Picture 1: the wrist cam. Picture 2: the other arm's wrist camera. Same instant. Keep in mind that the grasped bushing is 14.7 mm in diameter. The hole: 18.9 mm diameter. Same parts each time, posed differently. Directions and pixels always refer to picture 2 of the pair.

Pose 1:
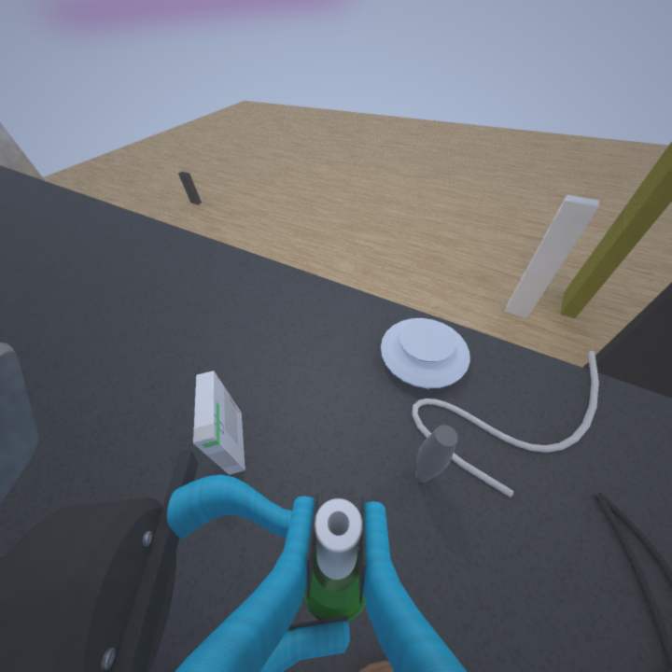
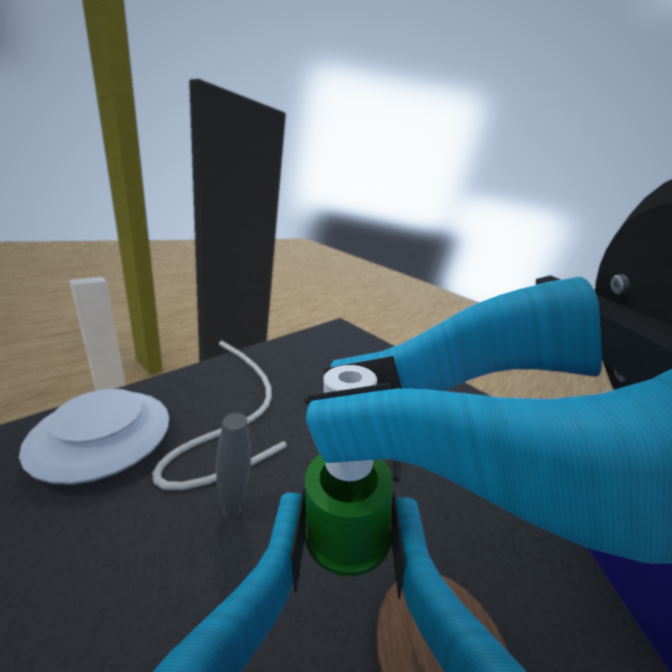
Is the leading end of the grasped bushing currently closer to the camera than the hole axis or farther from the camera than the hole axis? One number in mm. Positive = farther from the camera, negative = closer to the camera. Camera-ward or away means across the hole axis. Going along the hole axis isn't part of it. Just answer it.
0.0

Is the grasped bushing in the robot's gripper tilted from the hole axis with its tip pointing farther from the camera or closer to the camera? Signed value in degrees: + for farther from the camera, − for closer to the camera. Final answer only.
0.0
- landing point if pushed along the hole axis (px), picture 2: x=348, y=476
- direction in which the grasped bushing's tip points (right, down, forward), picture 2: [0.00, 0.93, 0.37]

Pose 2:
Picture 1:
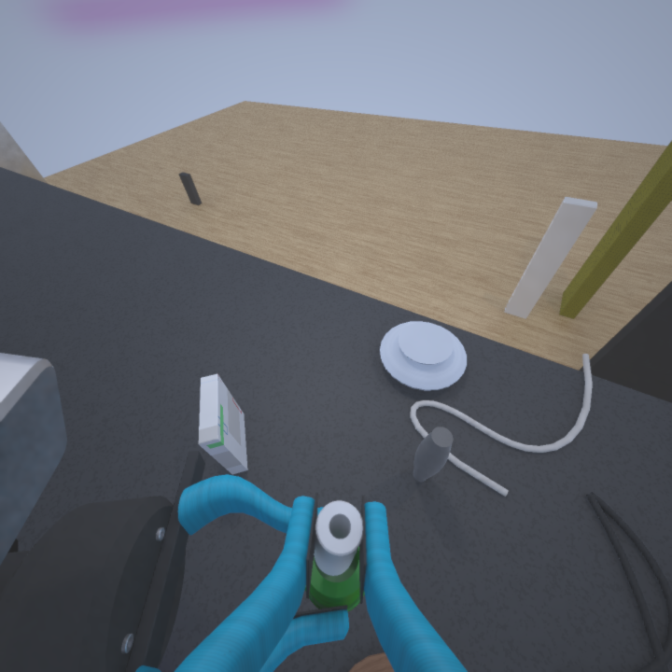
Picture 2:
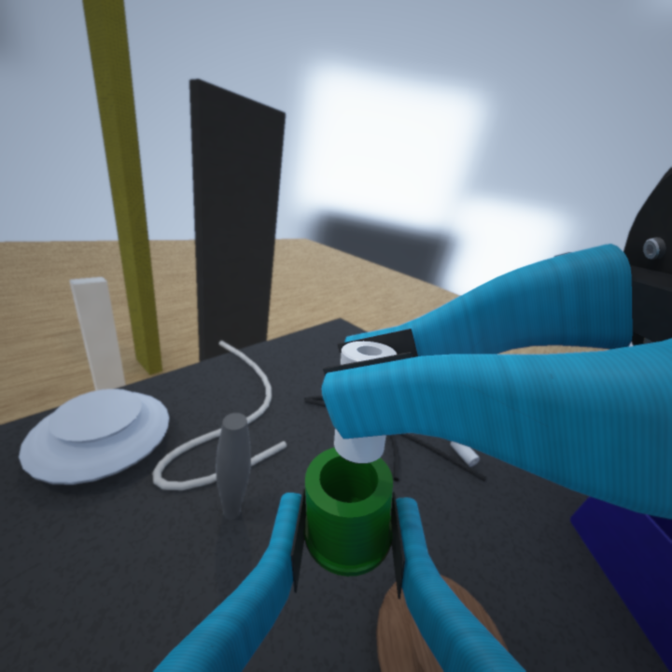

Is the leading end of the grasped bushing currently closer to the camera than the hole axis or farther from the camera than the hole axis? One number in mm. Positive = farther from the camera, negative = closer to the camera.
-1.6

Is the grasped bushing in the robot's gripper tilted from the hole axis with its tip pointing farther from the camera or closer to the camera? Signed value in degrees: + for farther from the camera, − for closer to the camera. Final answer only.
-2.8
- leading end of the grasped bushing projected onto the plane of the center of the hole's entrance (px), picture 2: x=357, y=481
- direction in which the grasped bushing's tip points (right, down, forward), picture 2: [-0.07, 0.94, 0.33]

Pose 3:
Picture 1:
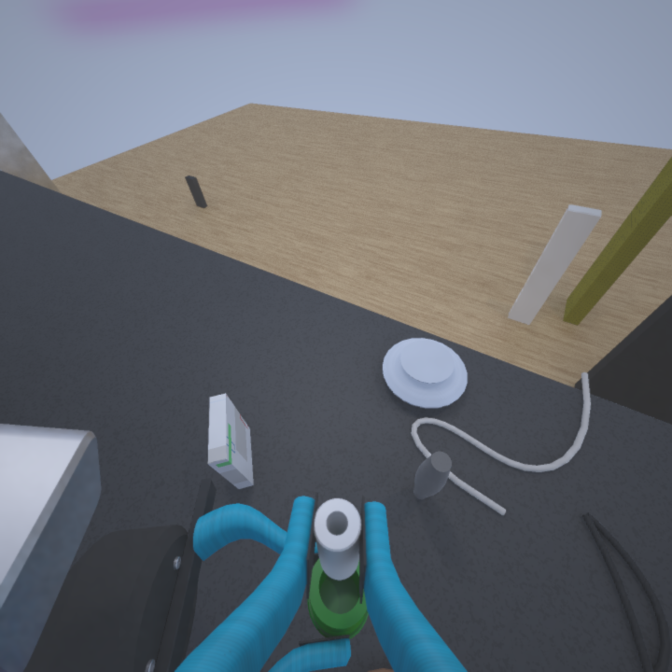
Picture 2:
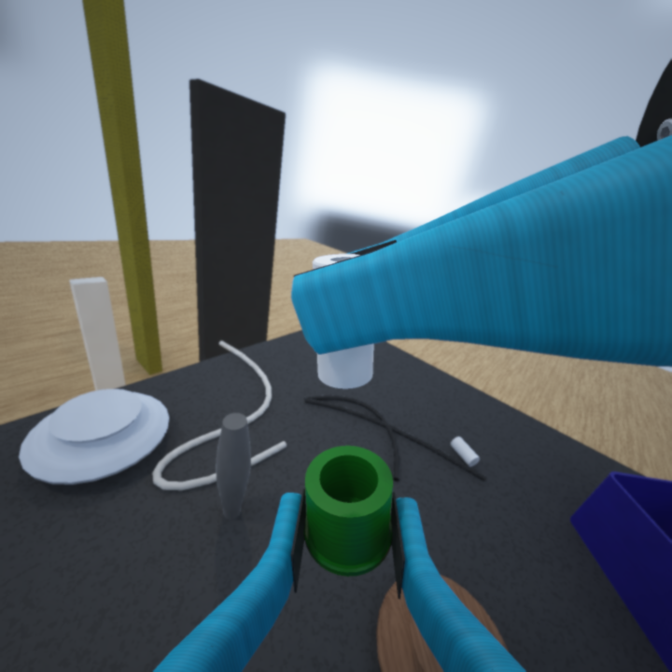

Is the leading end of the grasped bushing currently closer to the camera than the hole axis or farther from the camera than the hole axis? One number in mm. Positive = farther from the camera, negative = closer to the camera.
-1.0

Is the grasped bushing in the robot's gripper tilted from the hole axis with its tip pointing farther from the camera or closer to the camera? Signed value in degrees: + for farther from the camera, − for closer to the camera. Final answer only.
2.6
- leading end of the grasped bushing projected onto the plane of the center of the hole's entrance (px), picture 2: x=344, y=479
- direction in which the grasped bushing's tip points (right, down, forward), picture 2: [0.02, 0.91, 0.41]
